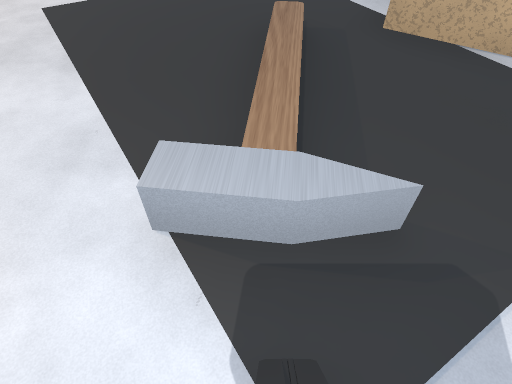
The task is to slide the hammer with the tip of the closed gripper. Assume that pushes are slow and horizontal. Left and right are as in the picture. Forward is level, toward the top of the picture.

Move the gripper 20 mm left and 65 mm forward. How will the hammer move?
It slides, and turns clockwise by about 5° (seen from above).

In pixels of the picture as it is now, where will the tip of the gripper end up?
[228, 195]
